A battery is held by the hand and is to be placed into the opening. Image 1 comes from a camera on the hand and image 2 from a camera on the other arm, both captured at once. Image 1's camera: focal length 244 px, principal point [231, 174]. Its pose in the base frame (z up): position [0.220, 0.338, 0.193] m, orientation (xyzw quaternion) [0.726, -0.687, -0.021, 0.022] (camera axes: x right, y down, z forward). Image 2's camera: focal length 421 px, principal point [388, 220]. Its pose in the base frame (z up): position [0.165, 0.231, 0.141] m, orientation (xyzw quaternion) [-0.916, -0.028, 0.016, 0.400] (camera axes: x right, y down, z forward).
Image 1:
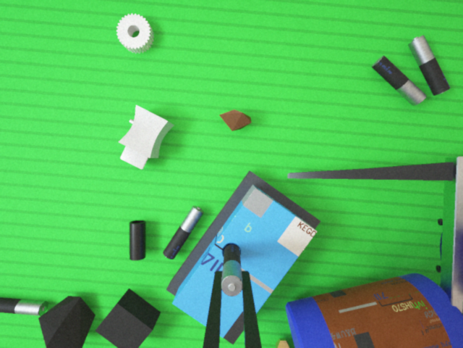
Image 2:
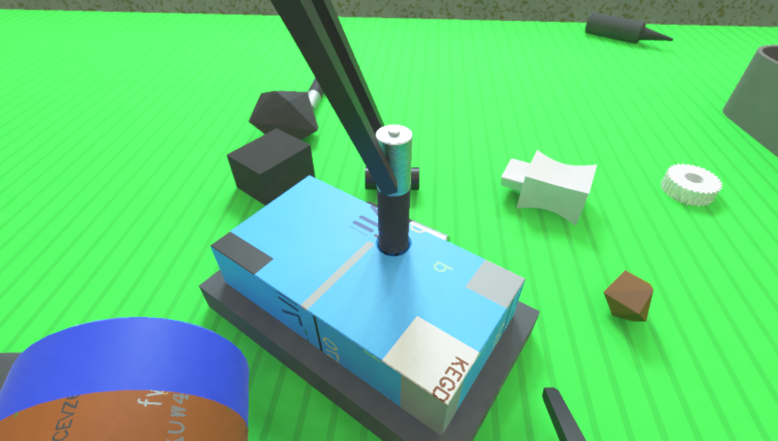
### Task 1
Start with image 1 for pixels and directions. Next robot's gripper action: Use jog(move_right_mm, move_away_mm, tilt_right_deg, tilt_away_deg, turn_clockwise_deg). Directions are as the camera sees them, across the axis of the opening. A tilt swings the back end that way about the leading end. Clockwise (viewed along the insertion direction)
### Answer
jog(-0.4, 0.0, 0, 0, 0)
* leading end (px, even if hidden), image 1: [231, 252]
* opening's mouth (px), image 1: [231, 251]
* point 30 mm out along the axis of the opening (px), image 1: [231, 272]
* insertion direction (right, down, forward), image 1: [0.00, -0.06, 1.00]
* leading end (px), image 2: [393, 243]
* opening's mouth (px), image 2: [393, 242]
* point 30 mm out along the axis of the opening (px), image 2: [393, 173]
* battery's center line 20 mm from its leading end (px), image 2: [393, 199]
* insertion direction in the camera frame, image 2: [0.01, 0.73, 0.68]
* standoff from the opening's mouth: 0 mm
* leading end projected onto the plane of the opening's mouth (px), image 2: [393, 243]
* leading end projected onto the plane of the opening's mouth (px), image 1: [231, 251]
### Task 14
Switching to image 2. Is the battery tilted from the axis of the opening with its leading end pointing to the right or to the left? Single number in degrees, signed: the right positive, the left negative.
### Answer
0
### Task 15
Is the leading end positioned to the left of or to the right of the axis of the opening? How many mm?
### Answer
0 mm
